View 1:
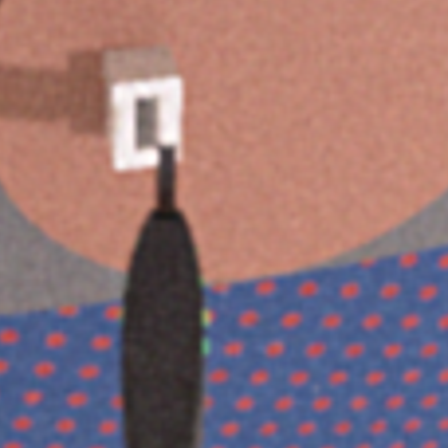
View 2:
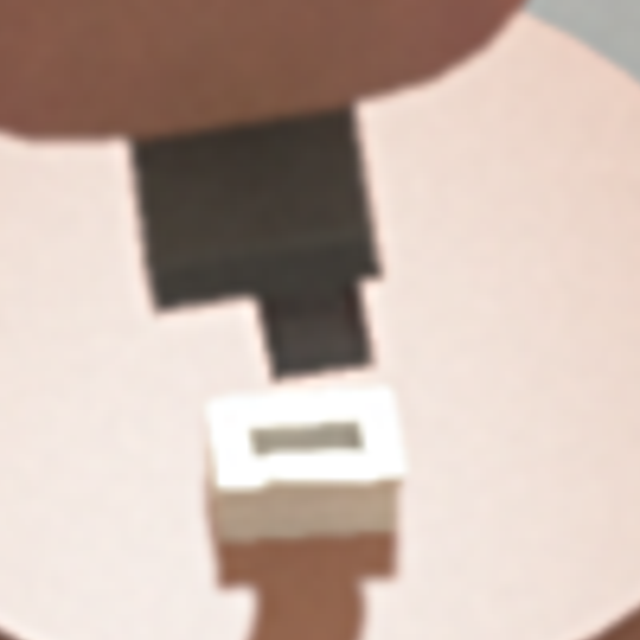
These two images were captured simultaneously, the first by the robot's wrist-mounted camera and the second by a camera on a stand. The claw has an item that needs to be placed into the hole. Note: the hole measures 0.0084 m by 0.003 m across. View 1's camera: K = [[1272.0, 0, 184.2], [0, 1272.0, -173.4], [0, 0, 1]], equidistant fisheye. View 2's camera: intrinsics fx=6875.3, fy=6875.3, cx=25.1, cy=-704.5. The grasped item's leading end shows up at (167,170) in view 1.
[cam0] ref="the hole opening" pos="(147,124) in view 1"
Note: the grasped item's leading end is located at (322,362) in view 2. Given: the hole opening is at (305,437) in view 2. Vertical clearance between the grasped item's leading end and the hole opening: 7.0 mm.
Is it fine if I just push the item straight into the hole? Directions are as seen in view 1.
No. Swing the item's tail end 10 degrees right and 12 degrees to the far side, pivoting on its tip. Move the item 0.7 mm left and 1.2 mm to the near side. Then push it straight in.
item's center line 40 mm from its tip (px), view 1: (162,425)
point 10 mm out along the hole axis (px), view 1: (164,183)
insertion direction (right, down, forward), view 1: [-0.21, -0.46, 0.86]
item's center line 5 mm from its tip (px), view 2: (315,329)
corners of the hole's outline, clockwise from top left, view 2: (245,425), (361,417), (366,450), (250,457)
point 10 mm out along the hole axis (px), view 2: (311,345)
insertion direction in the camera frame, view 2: [-0.01, 0.76, 0.65]
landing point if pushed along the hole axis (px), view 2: (318,426)
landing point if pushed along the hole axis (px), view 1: (155,130)
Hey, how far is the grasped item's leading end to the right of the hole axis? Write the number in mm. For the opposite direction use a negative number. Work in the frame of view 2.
0.8
